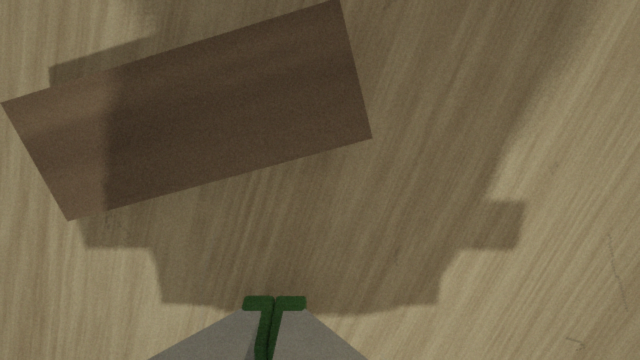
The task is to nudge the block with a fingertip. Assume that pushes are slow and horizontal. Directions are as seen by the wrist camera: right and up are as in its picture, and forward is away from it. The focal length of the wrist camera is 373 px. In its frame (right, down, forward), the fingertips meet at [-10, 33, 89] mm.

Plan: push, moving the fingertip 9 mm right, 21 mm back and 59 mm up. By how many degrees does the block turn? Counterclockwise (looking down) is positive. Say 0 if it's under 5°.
41

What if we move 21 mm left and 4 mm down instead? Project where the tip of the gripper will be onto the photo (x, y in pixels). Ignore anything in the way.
[186, 332]

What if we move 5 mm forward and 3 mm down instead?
[278, 321]
